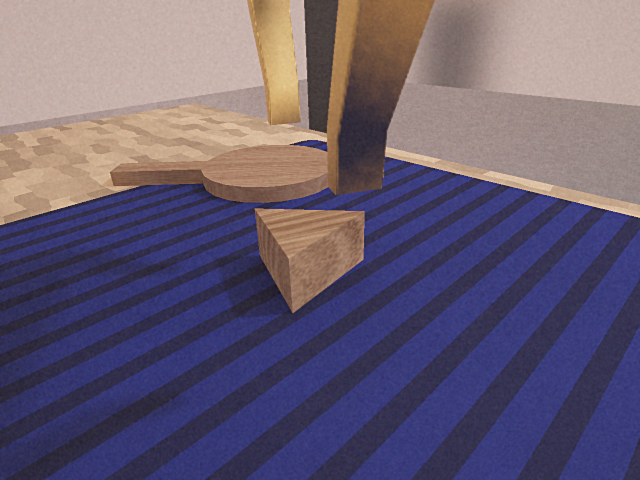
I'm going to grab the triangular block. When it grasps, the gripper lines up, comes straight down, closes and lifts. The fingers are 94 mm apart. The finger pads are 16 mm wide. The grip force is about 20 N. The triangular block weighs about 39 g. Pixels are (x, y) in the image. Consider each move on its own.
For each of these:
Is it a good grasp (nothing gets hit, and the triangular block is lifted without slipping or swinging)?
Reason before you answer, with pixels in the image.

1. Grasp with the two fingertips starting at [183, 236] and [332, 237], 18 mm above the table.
Way in: a finger hits the triangular block at [331, 220].
Answer: No.

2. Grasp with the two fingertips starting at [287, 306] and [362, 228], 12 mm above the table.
Way in: clear.
The fingers overlap it by 22 mm from their tips.
Width at the pads: 66 mm
Once gripped, the pads press on it head-on.
Weight: about 39 g
Center of mass: [304, 249], 17 mm horizontally from the middle of where it's gripped
The pads can hold that.
Answer: Yes.
